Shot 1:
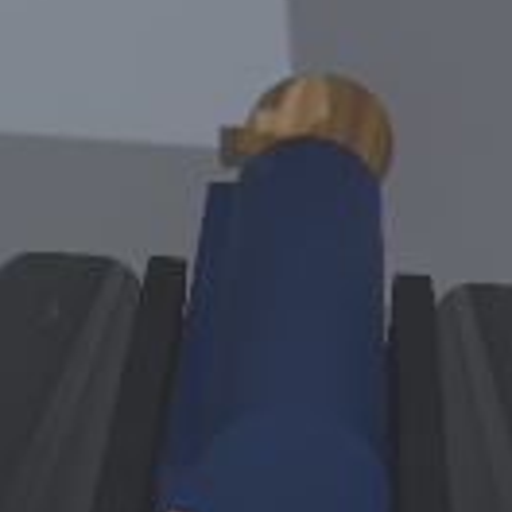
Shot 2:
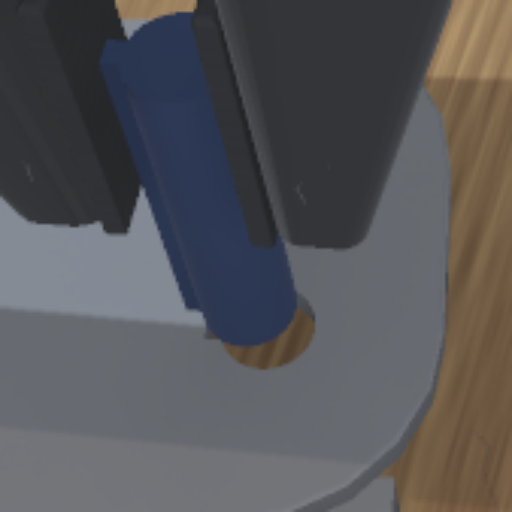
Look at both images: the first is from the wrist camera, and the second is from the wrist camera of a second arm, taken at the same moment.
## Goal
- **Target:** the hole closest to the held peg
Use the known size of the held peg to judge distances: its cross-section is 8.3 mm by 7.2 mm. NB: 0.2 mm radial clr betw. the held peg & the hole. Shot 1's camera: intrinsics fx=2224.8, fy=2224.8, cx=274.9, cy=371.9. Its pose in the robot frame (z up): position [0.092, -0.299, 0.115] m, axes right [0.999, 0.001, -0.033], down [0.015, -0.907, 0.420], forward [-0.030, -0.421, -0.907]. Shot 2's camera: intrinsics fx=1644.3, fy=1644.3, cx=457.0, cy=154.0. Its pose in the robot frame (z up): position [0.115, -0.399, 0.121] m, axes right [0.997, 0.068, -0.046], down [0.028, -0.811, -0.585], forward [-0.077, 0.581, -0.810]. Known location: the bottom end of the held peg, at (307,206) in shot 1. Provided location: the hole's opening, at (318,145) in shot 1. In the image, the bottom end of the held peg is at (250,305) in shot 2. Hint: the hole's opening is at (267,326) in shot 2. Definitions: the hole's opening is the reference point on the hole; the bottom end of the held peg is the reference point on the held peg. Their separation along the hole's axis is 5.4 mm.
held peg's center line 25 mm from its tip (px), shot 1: (293,441)
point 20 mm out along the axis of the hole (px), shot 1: (310,303)
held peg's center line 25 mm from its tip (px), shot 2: (191,103)
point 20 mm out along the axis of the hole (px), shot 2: (227,181)
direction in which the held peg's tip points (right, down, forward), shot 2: [0.05, 0.58, 0.81]
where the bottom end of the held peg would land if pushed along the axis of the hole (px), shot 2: (260,340)
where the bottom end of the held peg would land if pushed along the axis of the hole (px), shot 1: (309,168)

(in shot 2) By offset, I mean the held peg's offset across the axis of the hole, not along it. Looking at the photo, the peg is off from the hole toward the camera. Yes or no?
Yes

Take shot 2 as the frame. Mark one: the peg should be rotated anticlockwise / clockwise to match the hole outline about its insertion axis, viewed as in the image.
anticlockwise

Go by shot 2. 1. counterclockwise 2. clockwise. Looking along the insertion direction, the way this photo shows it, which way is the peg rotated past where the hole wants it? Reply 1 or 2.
2
